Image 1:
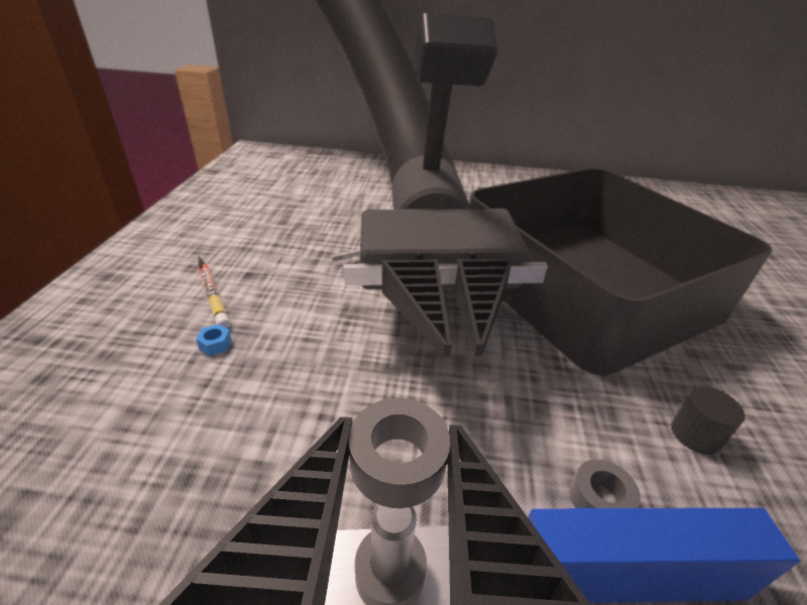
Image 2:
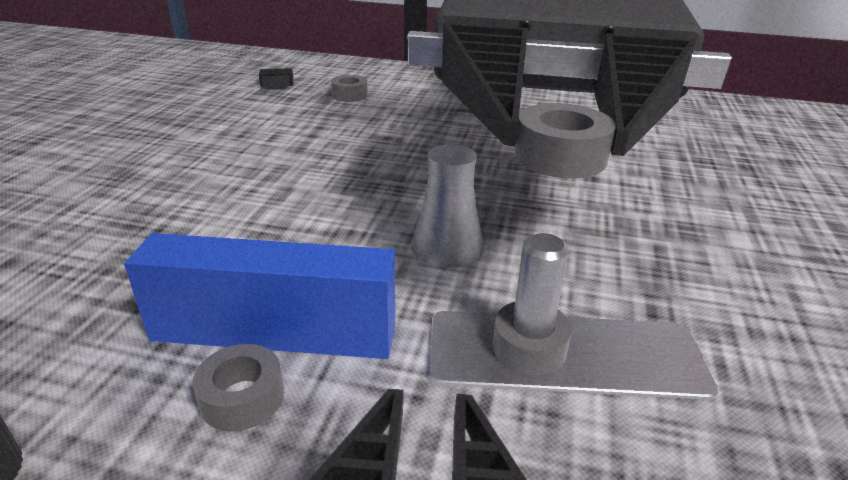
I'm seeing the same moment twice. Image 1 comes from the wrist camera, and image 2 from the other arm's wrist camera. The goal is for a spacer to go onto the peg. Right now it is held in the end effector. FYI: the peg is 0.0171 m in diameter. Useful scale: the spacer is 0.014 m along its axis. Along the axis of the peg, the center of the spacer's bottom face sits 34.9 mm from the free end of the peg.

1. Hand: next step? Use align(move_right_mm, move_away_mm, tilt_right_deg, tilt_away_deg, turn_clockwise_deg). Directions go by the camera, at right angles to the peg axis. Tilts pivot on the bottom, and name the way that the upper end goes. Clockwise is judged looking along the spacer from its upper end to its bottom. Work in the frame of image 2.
align(0.0, 0.0, 0, 0, 0)

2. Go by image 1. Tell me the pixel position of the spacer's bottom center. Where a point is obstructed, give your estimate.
(397, 462)

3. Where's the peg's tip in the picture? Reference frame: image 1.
(394, 515)

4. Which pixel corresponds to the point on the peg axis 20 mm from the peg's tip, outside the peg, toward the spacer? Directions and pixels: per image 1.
(396, 486)

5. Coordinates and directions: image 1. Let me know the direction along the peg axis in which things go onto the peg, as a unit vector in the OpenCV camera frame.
[-0.05, 0.79, 0.61]

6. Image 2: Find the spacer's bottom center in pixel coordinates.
(560, 157)

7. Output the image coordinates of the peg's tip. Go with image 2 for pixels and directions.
(546, 242)

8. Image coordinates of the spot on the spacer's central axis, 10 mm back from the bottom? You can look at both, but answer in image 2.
(564, 130)

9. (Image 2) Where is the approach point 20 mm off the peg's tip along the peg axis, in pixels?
(554, 195)

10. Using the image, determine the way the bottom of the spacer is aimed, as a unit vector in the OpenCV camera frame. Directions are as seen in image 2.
[-0.03, 0.84, 0.55]

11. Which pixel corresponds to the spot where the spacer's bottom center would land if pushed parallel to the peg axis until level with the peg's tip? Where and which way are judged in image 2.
(546, 242)

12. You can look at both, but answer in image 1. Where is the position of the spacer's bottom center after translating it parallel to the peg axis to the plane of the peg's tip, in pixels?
(394, 515)
